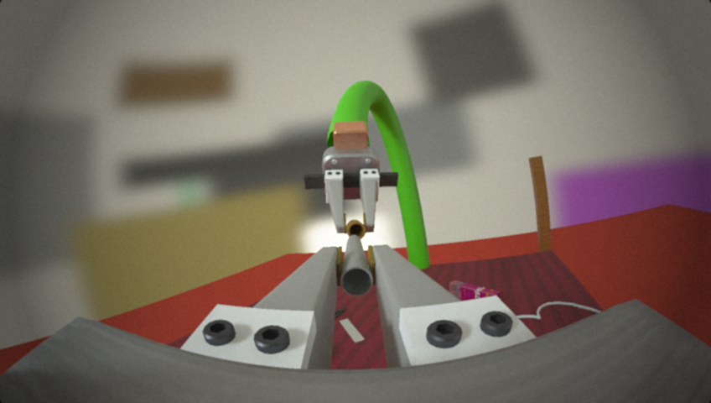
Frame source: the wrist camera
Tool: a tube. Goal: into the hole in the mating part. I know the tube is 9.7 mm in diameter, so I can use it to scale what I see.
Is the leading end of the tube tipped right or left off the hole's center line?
Right
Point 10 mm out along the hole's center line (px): x=357, y=232

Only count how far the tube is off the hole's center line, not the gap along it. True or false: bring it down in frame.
False

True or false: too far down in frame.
True
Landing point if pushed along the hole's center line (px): x=352, y=238
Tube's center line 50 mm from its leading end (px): x=354, y=256

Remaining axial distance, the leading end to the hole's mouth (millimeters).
Unclear from nearly end-on: about 8 to 28 mm. A look from the side would settle it.
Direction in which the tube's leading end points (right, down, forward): [-0.01, 0.03, 1.00]
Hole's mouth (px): x=356, y=230
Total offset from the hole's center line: 6.3 mm
